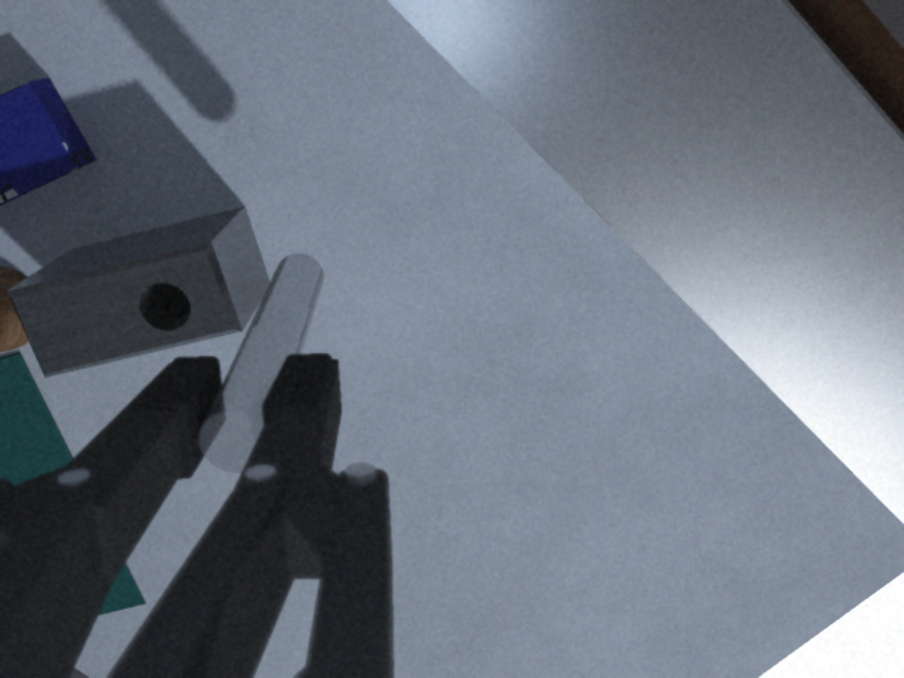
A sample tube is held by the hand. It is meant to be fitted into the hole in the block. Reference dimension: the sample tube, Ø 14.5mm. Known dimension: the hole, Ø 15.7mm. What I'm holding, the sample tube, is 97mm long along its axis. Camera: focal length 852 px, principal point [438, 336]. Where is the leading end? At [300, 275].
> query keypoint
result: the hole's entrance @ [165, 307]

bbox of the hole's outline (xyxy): [139, 282, 190, 330]
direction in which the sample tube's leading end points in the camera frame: [-0.01, -0.41, 0.91]
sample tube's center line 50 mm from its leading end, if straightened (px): [270, 333]
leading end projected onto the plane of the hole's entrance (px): [301, 273]
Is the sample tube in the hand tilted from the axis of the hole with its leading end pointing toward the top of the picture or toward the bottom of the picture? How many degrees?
up, 3 deg
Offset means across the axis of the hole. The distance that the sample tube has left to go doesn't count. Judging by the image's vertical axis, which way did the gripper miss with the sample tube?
Up
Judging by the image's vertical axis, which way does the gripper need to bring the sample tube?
Down
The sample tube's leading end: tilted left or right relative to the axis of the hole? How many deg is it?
left, 1 deg
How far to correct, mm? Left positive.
42.6 mm
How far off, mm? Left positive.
-42.6 mm
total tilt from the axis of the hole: 3 deg
